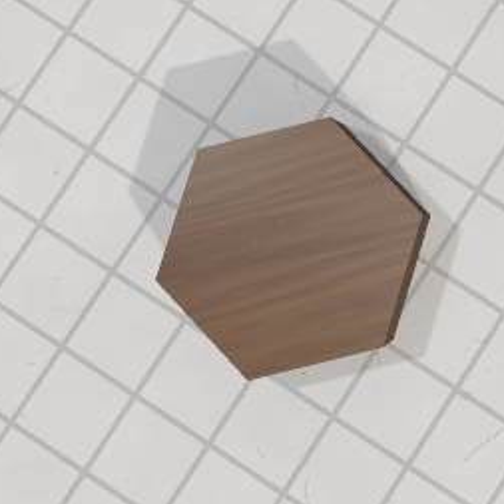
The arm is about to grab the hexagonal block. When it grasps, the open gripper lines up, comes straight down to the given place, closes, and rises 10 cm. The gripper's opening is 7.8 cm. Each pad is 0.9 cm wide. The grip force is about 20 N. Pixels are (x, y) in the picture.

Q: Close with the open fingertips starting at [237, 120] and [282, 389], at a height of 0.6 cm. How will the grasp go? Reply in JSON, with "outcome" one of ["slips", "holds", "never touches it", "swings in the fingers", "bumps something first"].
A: {"outcome": "holds"}
